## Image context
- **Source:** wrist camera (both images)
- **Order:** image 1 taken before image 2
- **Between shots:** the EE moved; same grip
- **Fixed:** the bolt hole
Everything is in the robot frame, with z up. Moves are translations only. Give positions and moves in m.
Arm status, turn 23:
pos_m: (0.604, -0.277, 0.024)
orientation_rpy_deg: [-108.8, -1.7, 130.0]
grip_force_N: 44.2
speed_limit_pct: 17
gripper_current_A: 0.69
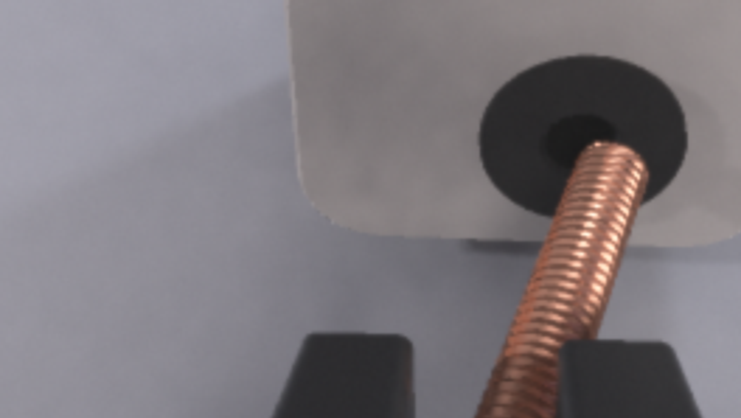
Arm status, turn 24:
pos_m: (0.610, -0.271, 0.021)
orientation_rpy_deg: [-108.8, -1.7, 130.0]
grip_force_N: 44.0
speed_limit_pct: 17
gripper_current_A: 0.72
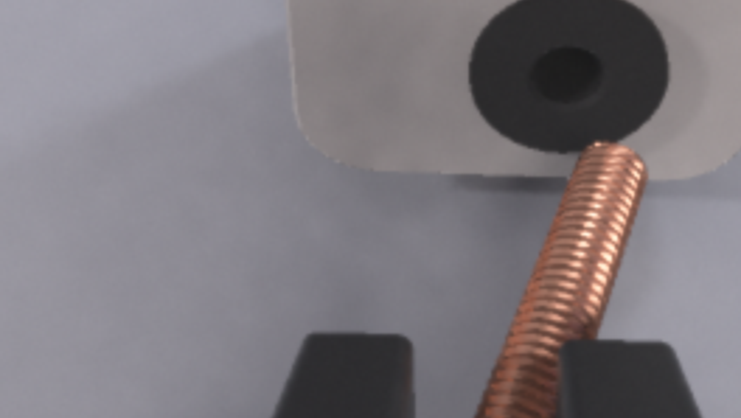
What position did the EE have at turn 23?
(0.604, -0.277, 0.024)
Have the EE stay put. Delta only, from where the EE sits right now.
(0.000, 0.000, 0.000)
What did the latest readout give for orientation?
[-108.8, -1.7, 130.0]
